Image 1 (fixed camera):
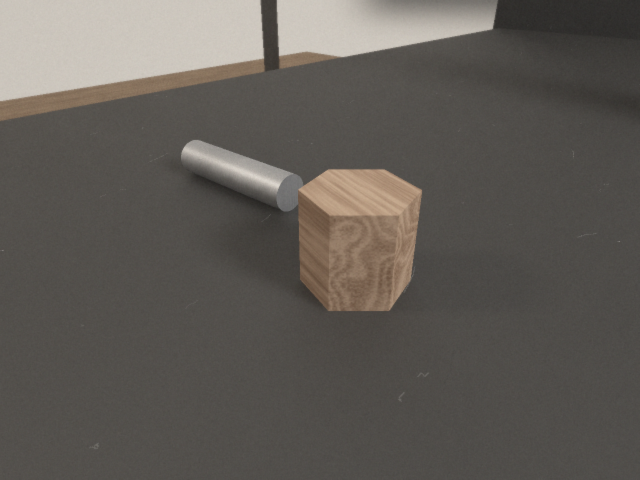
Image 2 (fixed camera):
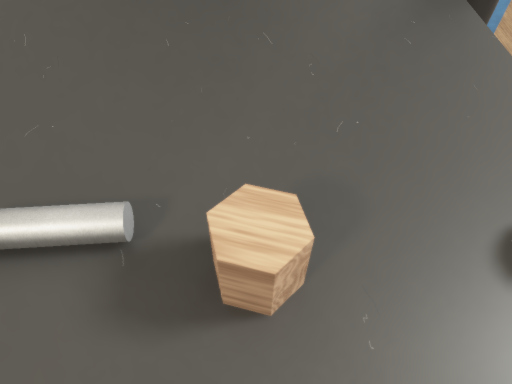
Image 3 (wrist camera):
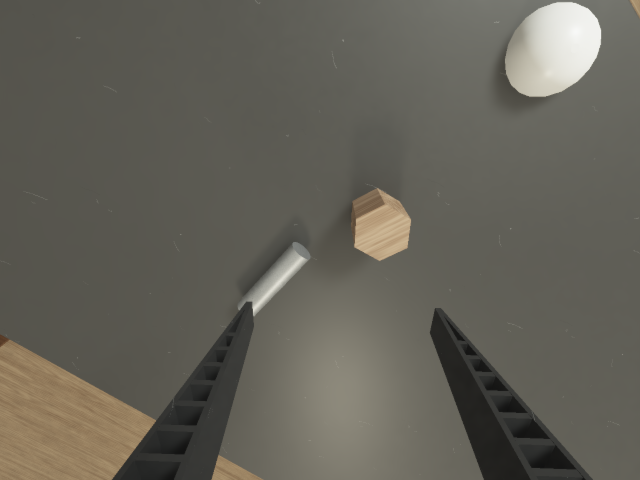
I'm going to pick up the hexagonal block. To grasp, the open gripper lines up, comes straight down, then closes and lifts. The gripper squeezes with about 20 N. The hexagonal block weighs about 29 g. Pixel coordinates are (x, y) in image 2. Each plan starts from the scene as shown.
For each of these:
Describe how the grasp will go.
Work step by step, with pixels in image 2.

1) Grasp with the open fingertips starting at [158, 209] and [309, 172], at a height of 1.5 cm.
Way in: clear.
Between the pads: nothing. They close 1.0 cm to the side of it.
Answer: The fingers miss it, and close on air.

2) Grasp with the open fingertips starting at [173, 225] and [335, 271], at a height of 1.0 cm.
Way in: clear.
The fingers overlap it by 2.9 cm from their tips.
Width at the pads: 4.3 cm
Once gripped, the pads press on it head-on.
Weight: about 29 g
Center of mass: [258, 250], 0.6 cm horizontally from the middle of where it's gripped
The pads can hold that.
Answer: It's held firmly, and lifts cleanly.

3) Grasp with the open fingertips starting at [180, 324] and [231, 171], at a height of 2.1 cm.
Way in: clear.
The fingers overlap it by 1.8 cm from their tips.
They meet a corner or a slope.
That's too steep for friction to hold.
Answer: It slips out as the fingers close.
